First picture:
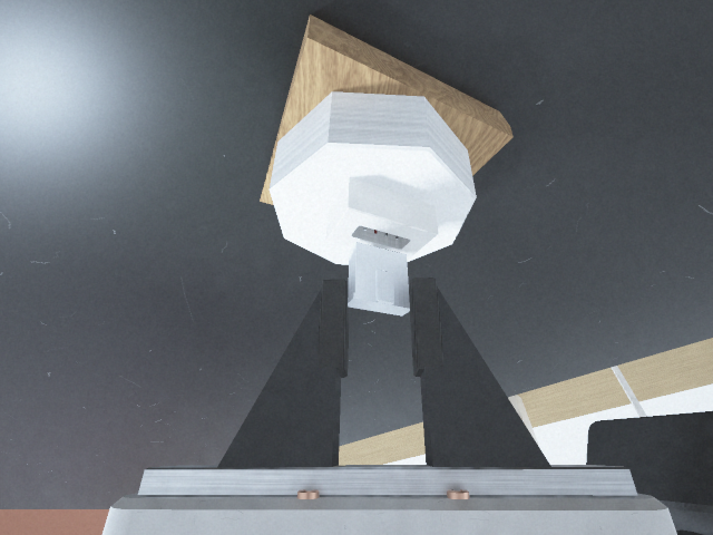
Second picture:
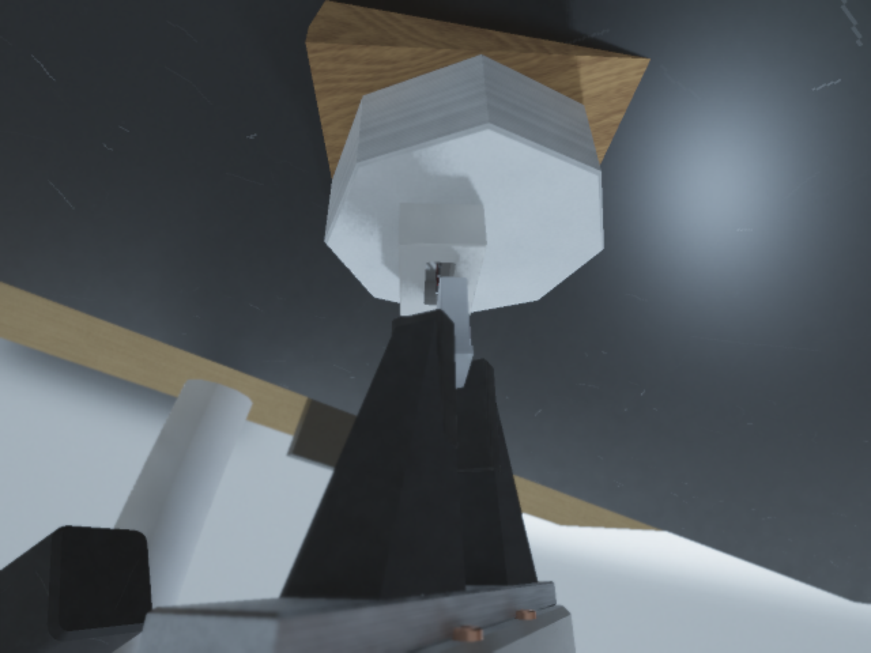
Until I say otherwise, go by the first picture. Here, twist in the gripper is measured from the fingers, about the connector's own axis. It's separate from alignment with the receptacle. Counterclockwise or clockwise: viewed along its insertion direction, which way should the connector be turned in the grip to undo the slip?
It should be turned counterclockwise in the grip.
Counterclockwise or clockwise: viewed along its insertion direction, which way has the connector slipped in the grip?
It has slipped clockwise in the grip.
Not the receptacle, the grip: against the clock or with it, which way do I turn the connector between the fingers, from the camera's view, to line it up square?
against
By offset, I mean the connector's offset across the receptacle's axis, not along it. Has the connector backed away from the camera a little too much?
Yes
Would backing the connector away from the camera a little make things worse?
Yes
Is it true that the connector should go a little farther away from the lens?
No
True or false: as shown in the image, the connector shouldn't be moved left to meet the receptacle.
True
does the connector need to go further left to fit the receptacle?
no
